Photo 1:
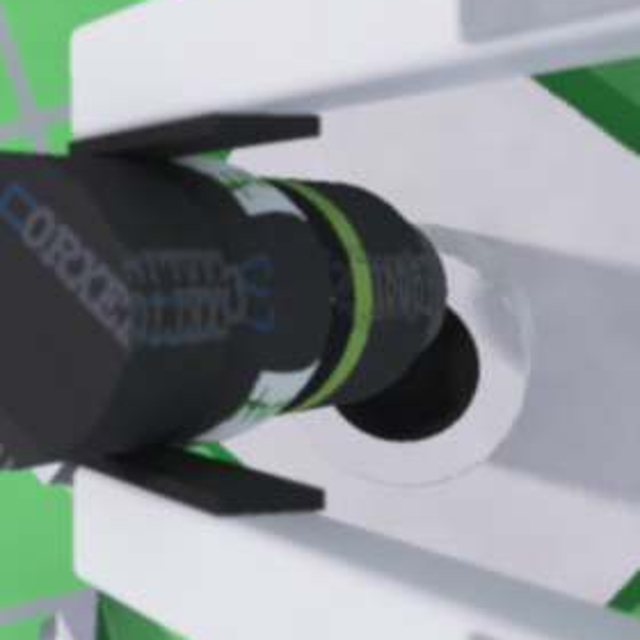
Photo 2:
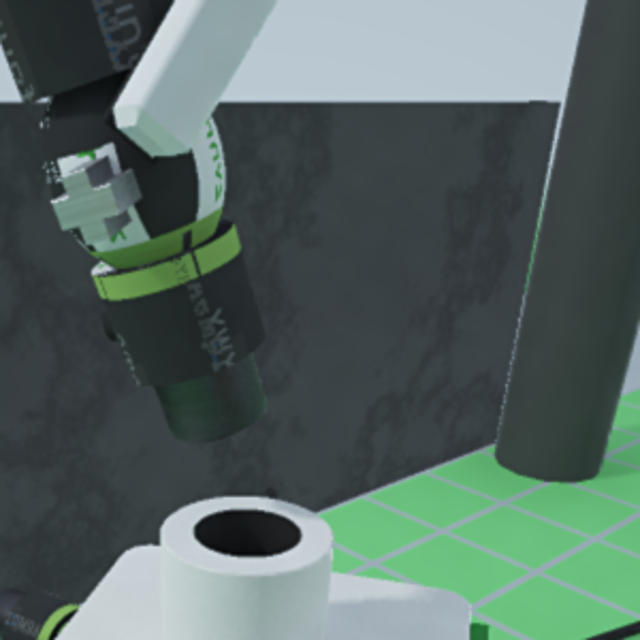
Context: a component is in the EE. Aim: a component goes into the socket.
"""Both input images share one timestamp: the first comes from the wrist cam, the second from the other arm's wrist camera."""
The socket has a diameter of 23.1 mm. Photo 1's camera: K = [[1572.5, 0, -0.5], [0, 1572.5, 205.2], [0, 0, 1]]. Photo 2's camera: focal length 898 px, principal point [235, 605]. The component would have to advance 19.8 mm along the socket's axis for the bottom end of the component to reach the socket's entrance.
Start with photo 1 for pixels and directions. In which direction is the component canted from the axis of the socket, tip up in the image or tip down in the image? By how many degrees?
down, 5°

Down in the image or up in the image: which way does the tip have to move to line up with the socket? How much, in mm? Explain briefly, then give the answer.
Tip at [374, 290], socket at [398, 365]
Gap along the axis ≈ 19.8 mm
Pushed straight in, it lands at [390, 272]
Its miss has a component of 92.9 px up in the image
Scale that way ≈ 6.75 px/mm
Offset = 92.9 / 6.75 = 13.8 mm
So: down, 13.8 mm

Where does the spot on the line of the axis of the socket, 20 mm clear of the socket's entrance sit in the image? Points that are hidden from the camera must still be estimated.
[383, 391]

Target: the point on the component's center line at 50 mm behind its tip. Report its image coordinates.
[180, 300]

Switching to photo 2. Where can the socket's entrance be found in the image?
[247, 532]

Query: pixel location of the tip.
[219, 420]

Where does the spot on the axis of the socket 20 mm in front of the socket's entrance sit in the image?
[251, 441]

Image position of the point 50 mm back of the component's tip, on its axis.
[136, 169]

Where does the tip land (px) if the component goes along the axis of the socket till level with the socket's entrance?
[217, 506]

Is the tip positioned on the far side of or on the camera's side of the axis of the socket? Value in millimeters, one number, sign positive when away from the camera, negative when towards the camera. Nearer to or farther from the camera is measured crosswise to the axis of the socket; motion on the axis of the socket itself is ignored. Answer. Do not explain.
12.1

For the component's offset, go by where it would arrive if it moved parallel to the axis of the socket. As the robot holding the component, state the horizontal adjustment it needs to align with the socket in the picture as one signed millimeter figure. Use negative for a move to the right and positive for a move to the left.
-6.6 mm
